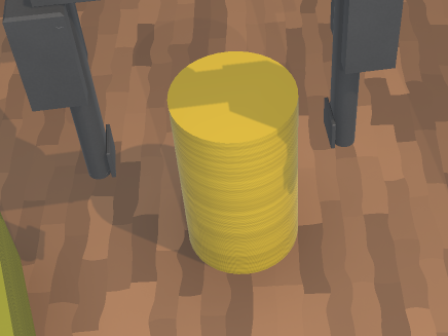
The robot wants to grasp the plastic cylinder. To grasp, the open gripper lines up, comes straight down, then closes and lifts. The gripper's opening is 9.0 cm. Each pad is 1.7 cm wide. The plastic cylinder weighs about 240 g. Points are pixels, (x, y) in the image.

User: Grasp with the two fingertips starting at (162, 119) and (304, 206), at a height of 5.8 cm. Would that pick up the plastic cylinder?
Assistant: Yes
